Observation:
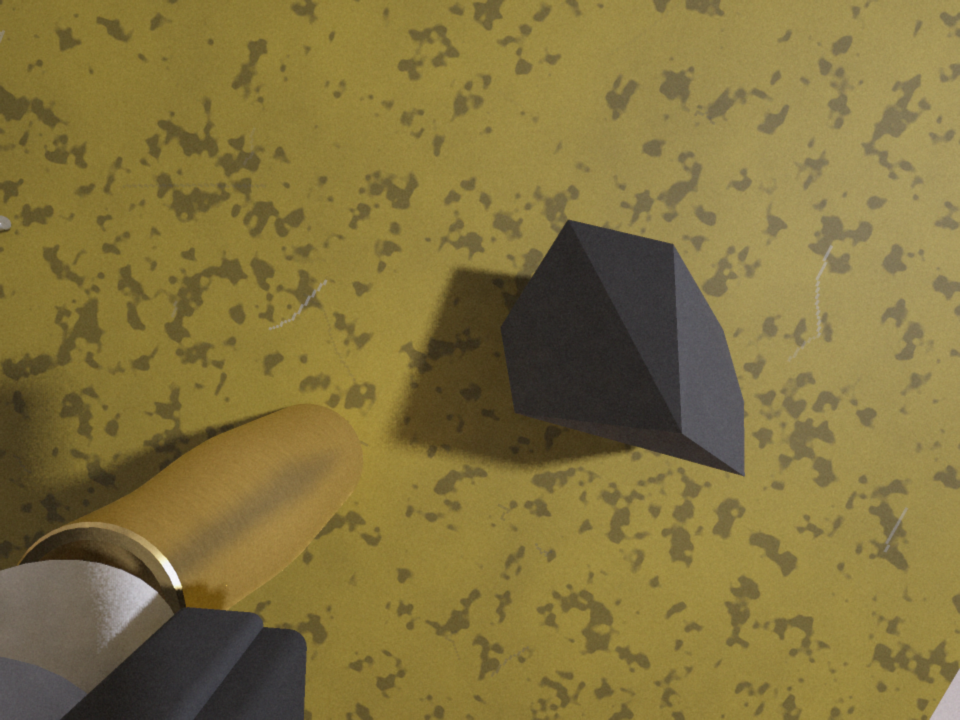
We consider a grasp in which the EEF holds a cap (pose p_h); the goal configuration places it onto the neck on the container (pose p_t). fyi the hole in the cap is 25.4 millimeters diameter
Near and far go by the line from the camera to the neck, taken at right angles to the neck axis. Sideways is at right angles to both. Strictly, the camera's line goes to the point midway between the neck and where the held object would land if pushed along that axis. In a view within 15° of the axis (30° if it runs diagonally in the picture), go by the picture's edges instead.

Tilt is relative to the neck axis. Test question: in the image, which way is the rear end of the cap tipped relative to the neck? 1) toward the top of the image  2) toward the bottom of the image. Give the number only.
2
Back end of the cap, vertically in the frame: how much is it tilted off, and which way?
11°, down
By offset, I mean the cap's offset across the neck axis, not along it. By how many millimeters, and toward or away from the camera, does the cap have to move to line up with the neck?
2.8 mm toward the camera.
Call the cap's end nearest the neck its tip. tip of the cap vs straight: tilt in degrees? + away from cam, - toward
+14°
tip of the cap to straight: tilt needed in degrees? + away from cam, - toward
-14°
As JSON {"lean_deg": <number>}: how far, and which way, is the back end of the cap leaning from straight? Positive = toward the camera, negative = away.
{"lean_deg": 14}
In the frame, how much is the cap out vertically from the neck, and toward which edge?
2.9 mm, toward the bottom edge
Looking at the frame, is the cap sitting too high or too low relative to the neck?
Too low
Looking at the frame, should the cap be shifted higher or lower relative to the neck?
Higher
